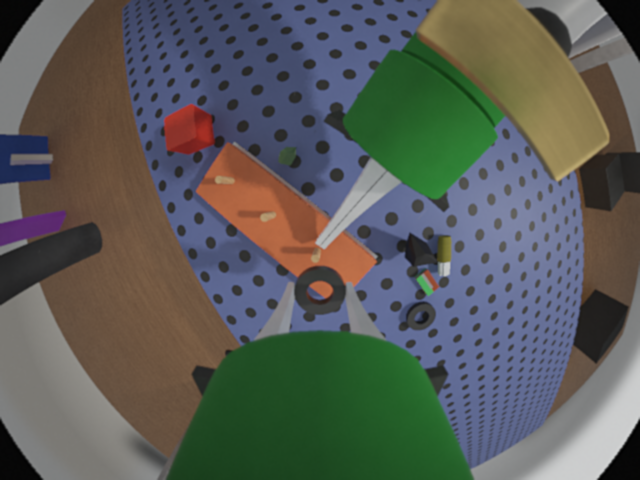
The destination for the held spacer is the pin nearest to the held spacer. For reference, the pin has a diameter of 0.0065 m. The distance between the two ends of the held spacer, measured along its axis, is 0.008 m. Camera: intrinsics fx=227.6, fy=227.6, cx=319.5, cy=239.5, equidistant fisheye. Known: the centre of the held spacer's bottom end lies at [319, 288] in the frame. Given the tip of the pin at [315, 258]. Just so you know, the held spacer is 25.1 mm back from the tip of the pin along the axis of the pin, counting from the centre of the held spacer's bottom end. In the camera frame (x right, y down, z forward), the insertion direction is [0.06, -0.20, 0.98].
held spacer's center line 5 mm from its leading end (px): [319, 291]
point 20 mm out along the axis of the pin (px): [313, 266]
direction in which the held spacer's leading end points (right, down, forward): [0.00, -0.25, 0.97]
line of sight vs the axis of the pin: 17 degrees
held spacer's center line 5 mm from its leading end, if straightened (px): [319, 291]
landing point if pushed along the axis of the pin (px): [321, 275]
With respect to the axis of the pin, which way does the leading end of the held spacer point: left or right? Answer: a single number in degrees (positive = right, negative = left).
-4
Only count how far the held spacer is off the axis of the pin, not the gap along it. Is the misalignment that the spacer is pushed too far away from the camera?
Yes
